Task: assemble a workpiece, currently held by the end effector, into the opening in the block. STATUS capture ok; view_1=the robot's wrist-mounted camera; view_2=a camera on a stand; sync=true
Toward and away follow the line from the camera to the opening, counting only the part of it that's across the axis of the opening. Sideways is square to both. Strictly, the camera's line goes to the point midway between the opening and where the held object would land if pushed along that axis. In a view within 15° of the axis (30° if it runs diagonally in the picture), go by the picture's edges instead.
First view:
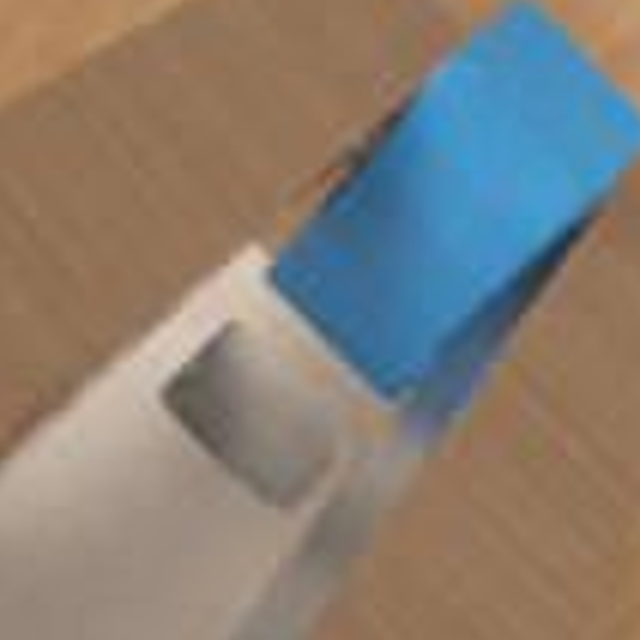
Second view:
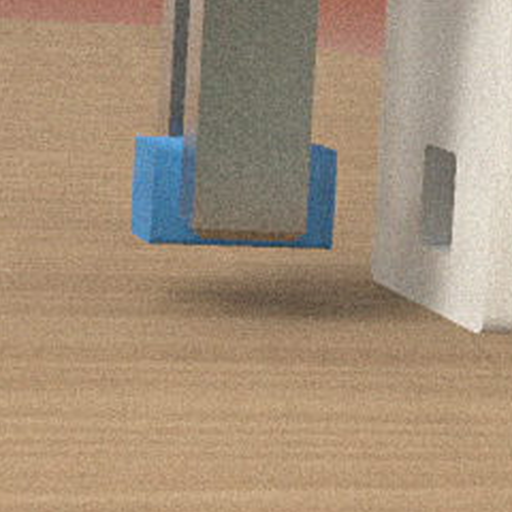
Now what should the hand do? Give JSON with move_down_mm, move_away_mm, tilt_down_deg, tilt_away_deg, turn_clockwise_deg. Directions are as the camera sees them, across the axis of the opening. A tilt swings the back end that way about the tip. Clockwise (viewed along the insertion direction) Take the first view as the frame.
{"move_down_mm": 0.0, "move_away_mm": 0.0, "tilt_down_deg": 0, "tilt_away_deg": 0, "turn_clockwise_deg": 0}
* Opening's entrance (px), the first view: (258, 414)
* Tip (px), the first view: (362, 300)
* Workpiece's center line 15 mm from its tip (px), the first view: (464, 189)
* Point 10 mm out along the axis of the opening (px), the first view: (313, 353)
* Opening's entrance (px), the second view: (437, 199)
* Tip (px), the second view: (321, 195)
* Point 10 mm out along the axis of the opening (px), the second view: (373, 197)
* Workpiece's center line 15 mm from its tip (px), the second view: (223, 191)
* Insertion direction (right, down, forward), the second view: [0.98, 0.05, 0.20]
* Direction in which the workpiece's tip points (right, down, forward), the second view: [0.98, 0.05, 0.20]
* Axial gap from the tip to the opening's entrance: 18.0 mm
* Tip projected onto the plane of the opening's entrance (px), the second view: (437, 199)
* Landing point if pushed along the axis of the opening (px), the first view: (258, 414)

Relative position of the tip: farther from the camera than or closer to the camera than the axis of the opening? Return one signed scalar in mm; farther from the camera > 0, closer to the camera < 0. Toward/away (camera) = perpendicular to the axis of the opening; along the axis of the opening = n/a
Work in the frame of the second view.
0.0
